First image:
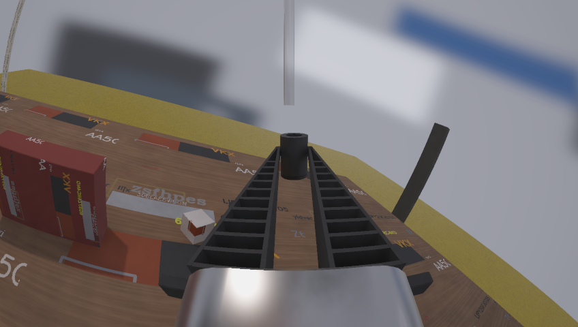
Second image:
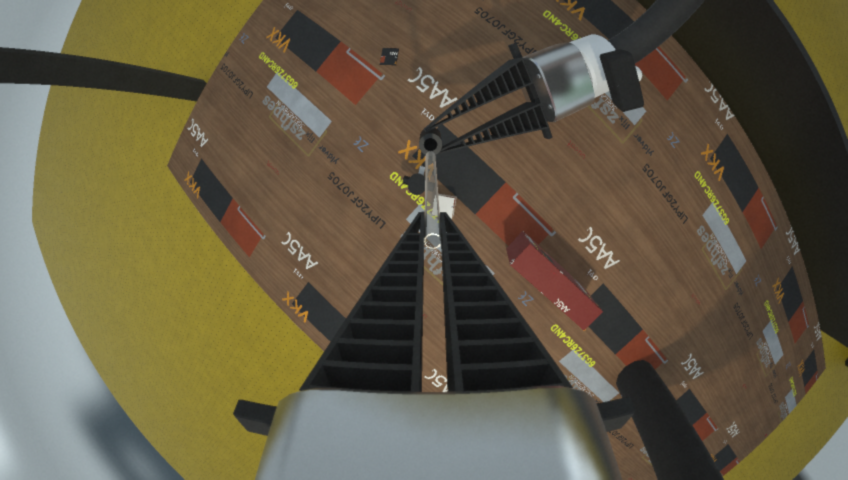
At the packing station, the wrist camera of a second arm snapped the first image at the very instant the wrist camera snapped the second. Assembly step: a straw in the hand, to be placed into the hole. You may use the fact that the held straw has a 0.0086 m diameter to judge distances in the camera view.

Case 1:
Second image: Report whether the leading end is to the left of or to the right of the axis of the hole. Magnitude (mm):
0 mm

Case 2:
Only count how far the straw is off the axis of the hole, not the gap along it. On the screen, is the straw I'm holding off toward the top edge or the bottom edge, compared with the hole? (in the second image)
bottom

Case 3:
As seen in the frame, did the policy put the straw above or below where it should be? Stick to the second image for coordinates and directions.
Below
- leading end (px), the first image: [289, 105]
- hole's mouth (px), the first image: [294, 135]
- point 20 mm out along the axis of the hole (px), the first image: [294, 110]
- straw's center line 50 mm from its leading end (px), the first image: [289, 43]
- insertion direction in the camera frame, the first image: [0.00, 0.96, 0.27]
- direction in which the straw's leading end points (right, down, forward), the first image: [0.00, 0.96, 0.28]
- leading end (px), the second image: [430, 156]
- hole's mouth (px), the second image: [430, 144]
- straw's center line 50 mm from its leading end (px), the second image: [431, 174]
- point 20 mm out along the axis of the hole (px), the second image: [430, 150]
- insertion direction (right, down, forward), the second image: [-0.01, -0.49, 0.87]
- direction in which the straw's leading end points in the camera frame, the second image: [-0.01, -0.49, 0.87]
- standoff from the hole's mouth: 24 mm
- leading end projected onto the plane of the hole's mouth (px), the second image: [430, 149]
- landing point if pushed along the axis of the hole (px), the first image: [289, 134]
